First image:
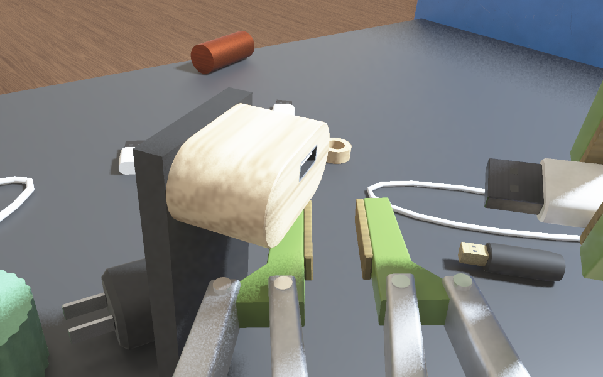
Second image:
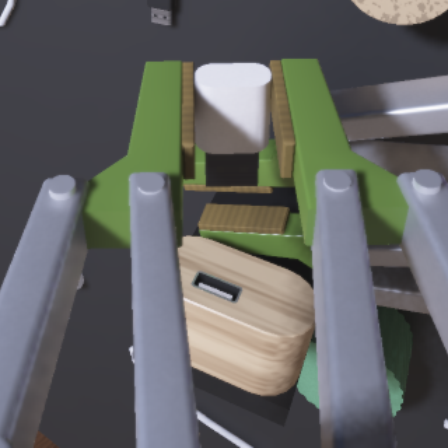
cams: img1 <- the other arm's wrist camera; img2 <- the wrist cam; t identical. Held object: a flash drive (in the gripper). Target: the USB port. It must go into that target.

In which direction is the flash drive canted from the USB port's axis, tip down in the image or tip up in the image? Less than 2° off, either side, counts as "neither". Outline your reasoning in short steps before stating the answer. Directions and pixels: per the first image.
Tip at (486, 182)
20 mm back along its center line: (577, 193)
If it were straight, that would be at (577, 204)
The difference has a component of 10.4 px up in the image
At about 4.41 px/mm, that's 10.4 / 4.41 = 2.4 mm
Its rear end leans asin(2.4 / 20) = 7° that way, so its tip points down in the image
Answer: down
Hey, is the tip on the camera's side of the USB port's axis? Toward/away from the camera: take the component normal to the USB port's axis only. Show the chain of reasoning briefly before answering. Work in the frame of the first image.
The first image: tip at (486, 182), USB port at (308, 162)
The second image: tip at (231, 180), USB port at (216, 286)
Let g be the gap along the axis, d the offset away from the first image's camera, and s the offset downward in the first image
s ≈ -5.8 mm
In the first image it looks 42.3 mm out along the axis: 0.96 g + 0.27 d + 0.01 s = 42.3
In the second image it looks -1.4 mm across the axis (right is positive): -0.76 d + 0.64 s = -1.4
Solving: g = 45.0 mm, d = -3.0 mm
Answer: yes
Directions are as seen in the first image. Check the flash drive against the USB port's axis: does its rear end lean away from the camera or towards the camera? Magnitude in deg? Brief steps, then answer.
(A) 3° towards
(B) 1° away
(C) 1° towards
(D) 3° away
Tip at (486, 182)
20 mm back along its center line: (577, 193)
If it were straight, that would be at (577, 204)
The difference has a component of 1.3 px away from the camera
At about 1.12 px/mm, that's 1.3 / 1.12 = 1.2 mm
Its rear end leans asin(1.2 / 20) = 3° that way, so its tip points towards the camera
Answer: D
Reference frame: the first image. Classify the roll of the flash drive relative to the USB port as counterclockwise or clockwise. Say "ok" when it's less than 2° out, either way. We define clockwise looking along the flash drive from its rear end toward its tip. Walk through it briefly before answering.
Across its tip, its midline runs from (485, 202) to (487, 163)
Matched to the USB port, that would run from (487, 195) to (485, 170)
So it's rolled about 22° counterclockwise
Answer: counterclockwise
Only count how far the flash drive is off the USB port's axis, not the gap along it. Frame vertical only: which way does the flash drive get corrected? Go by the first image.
Toward the bottom
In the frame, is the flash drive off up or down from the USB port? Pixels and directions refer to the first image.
up
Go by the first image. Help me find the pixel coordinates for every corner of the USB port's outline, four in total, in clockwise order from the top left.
(316, 145), (315, 160), (299, 180), (300, 164)
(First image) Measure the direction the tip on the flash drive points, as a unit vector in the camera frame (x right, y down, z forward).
[-0.97, -0.13, 0.22]
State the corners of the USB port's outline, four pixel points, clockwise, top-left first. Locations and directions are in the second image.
(199, 272), (240, 288), (235, 301), (193, 284)
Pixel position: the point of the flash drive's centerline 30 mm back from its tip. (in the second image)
(233, 76)
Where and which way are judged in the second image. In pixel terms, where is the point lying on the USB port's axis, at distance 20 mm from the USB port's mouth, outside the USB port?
(226, 235)
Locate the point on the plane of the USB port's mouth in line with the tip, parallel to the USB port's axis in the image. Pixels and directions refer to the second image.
(207, 304)
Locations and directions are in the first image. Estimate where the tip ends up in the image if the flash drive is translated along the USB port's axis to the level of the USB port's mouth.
(310, 140)
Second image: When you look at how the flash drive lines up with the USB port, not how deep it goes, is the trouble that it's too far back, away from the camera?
No
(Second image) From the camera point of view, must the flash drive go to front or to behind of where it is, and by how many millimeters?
To behind, 6.4 mm
